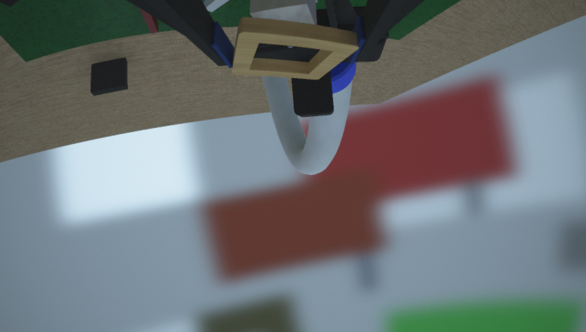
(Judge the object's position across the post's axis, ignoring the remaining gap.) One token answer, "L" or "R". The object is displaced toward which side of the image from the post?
R

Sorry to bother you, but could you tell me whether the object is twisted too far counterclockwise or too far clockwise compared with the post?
Clockwise

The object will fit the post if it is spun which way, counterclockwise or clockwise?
counterclockwise

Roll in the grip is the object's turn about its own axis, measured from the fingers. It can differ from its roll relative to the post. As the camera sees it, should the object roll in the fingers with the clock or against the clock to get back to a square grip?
against the clock

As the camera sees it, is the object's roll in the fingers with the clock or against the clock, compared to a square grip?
with the clock
